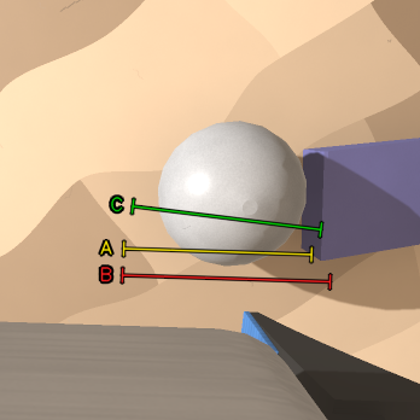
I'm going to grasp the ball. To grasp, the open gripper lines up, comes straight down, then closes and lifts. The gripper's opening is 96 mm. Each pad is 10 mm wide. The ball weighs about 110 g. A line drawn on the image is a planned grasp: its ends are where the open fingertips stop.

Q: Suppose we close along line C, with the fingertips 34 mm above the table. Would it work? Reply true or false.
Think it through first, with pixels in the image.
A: Open fingertips: [132, 206] and [320, 229]
Way in: clear.
The fingers overlap it by 35 mm from their tips.
Width at the pads: 68 mm
Once gripped, the pads press on it about 10° from head-on.
Weight: about 110 g
Center of mass: [228, 195], 12 mm horizontally from the middle of where it's gripped
The pads can hold that.
Answer: true
